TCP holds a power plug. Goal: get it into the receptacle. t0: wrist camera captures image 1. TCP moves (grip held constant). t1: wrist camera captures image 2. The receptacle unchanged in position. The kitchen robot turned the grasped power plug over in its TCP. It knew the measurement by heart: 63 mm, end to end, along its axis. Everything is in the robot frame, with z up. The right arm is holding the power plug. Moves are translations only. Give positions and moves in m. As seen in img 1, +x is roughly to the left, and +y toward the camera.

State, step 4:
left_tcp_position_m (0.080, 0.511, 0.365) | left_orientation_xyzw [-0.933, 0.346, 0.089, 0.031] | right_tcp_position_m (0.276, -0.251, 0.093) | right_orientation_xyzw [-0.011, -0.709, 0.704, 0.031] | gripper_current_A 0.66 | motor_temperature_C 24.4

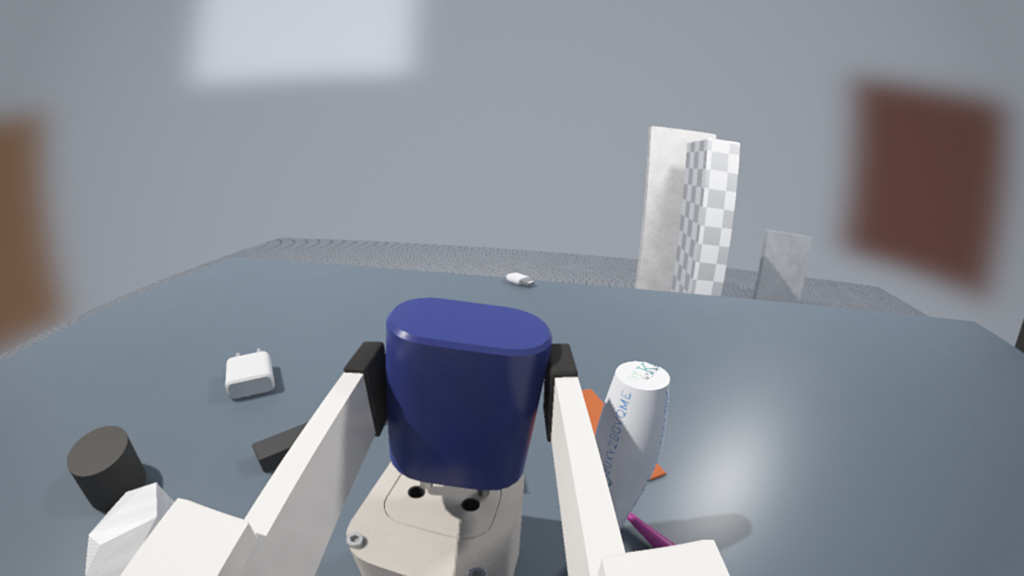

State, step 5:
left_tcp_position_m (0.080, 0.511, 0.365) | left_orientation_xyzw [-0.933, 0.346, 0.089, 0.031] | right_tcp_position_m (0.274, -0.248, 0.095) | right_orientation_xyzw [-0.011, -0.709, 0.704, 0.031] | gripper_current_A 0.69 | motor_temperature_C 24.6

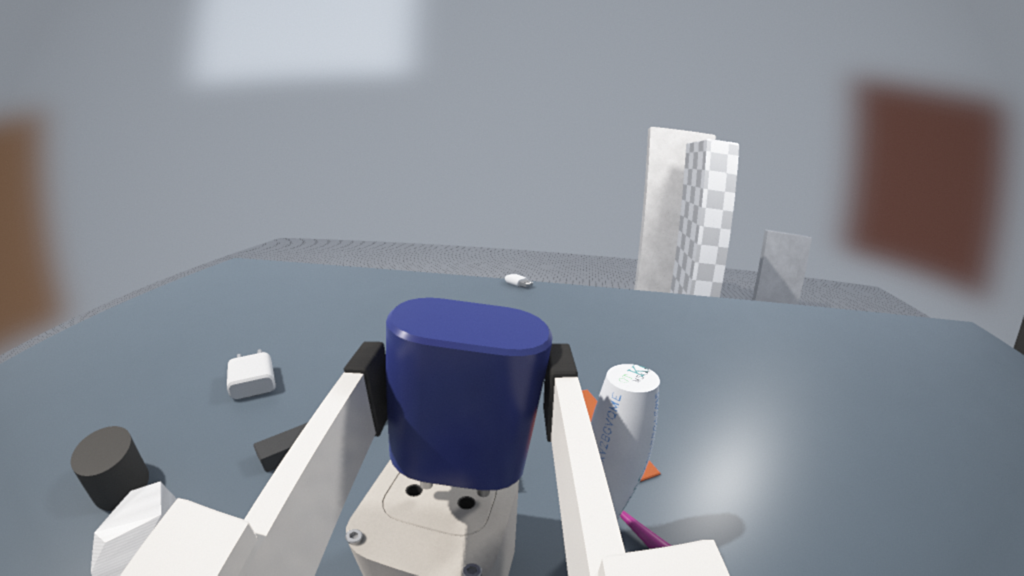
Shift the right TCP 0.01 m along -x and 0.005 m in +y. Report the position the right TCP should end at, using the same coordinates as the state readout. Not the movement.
(0.264, -0.243, 0.095)
